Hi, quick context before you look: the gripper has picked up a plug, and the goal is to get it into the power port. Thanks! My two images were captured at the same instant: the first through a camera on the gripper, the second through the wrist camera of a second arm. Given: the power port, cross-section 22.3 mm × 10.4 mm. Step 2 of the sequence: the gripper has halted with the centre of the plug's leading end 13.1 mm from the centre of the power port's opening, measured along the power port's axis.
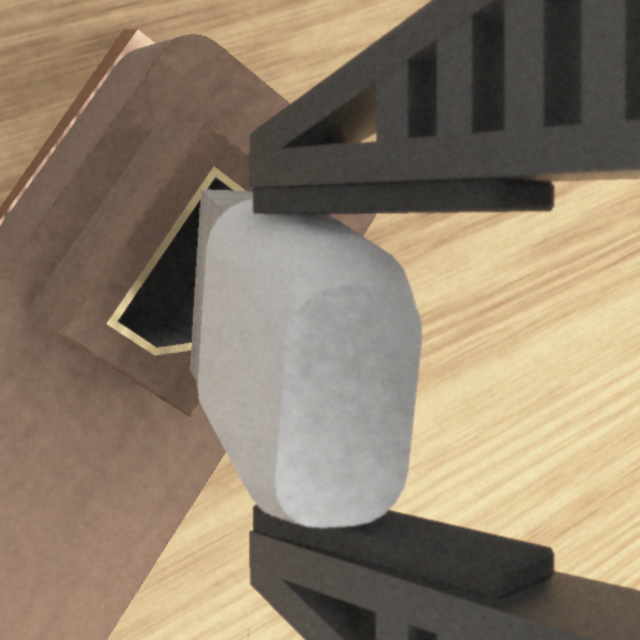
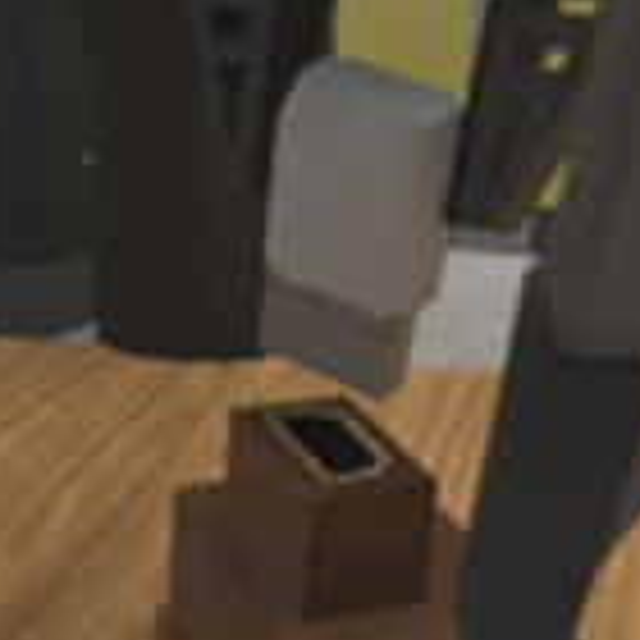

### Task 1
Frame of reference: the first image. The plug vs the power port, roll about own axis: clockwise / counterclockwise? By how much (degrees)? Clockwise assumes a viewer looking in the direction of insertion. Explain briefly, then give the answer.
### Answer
Across its tip, its midline runs from (195, 280) to (276, 281)
Matched to the power port, that would run from (203, 257) to (267, 303)
So it's rolled about 34° counterclockwise
Final answer: counterclockwise, 34°
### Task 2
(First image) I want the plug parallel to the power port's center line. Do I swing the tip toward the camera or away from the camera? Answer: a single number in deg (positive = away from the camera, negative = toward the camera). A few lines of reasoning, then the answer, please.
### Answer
Tip at (236, 280)
30 mm back along its center line: (307, 361)
If it were straight, that would be at (354, 313)
The difference has a component of 28.8 px toward the camera
At about 9.47 px/mm, that's 28.8 / 9.47 = 3.0 mm
Its rear end leans asin(3.0 / 30) = 6° that way, so its tip points away from the camera
Final answer: -6
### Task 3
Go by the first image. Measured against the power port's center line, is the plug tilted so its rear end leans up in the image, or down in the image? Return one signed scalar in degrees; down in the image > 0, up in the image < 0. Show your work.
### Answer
Tip at (236, 280)
30 mm back along its center line: (307, 361)
If it were straight, that would be at (354, 313)
The difference has a component of 58.4 px down in the image
At about 10.75 px/mm, that's 58.4 / 10.75 = 5.4 mm
Its rear end leans asin(5.4 / 30) = 10° that way, so its tip points up in the image
Final answer: +10
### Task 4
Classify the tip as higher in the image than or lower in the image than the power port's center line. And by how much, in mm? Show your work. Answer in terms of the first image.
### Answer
Tip at (236, 280), power port at (198, 270)
Gap along the axis ≈ 13.1 mm
Pushed straight in, it lands at (198, 270)
Its miss has a component of 0.0 px up in the image
Scale that way ≈ 7.78 px/mm
Offset = 0.0 / 7.78 = 0.0 mm
Final answer: 0.0 mm
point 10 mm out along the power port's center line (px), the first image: (226, 278)
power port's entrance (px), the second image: (330, 442)
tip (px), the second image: (337, 361)
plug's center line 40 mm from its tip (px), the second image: (377, 106)
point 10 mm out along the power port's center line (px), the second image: (335, 381)
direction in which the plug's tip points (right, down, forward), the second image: [-0.05, 0.71, 0.70]
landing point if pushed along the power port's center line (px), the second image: (330, 442)
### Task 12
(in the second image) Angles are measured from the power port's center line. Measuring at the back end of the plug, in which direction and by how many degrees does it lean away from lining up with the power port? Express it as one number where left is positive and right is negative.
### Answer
-3°
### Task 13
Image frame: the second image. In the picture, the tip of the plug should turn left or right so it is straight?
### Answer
right
